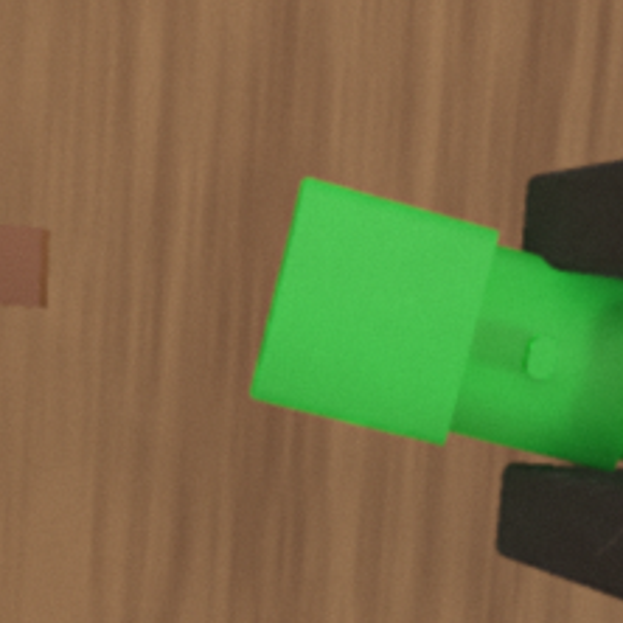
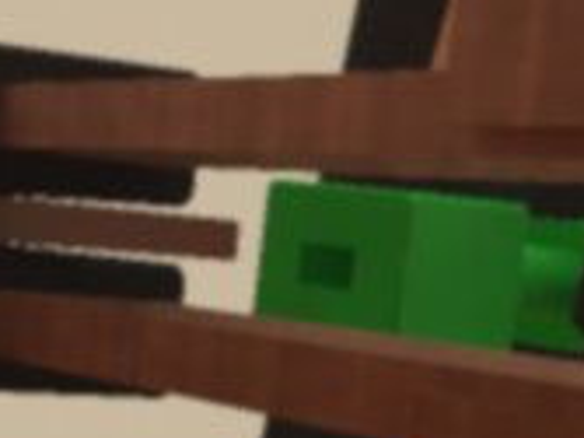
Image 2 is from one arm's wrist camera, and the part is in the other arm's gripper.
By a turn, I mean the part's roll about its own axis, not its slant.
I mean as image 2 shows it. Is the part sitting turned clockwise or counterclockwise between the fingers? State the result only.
clockwise
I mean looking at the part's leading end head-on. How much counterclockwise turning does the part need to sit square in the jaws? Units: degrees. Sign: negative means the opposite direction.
2
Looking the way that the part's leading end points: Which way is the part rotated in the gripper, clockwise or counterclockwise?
counterclockwise
